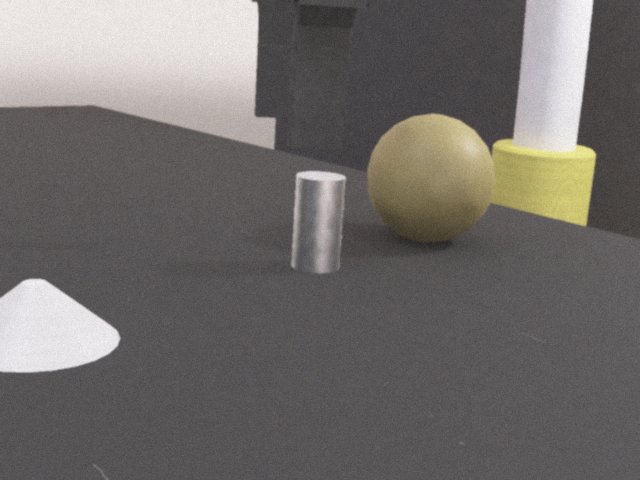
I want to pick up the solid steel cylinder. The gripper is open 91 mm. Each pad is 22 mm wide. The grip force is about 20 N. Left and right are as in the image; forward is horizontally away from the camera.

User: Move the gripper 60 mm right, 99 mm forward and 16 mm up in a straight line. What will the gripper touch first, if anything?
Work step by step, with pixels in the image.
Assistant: Path of the gripper's tip: [293, 130] to [402, 86]
Height above the table: 70 mm to 86 mm
Nothing is in the way.
Answer: Nothing
